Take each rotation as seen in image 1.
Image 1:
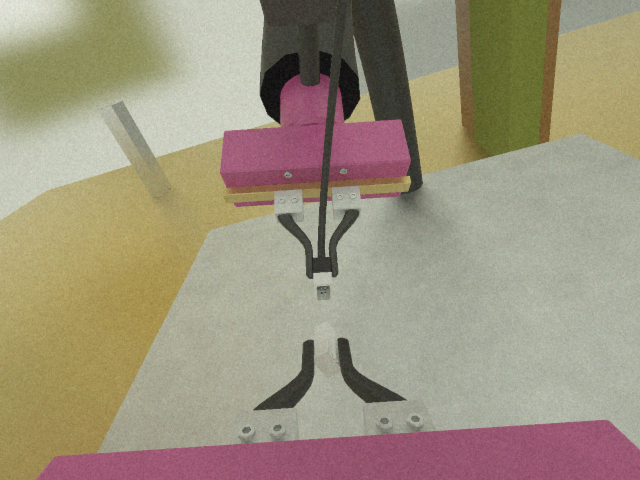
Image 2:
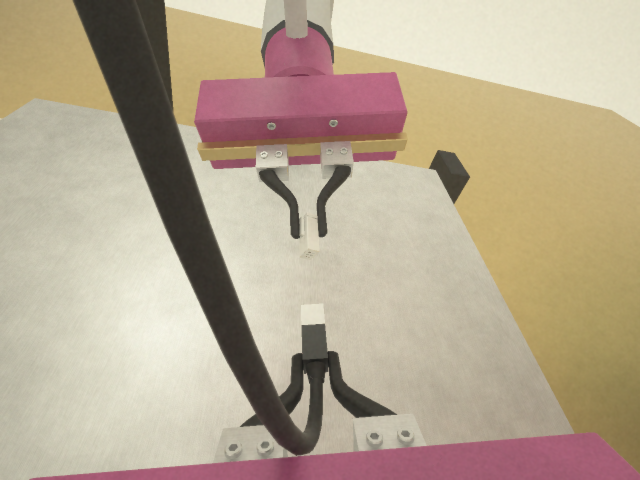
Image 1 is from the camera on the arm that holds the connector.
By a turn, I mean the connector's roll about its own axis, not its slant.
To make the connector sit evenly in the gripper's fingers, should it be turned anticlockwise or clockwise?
clockwise

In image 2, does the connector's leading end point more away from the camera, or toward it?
toward
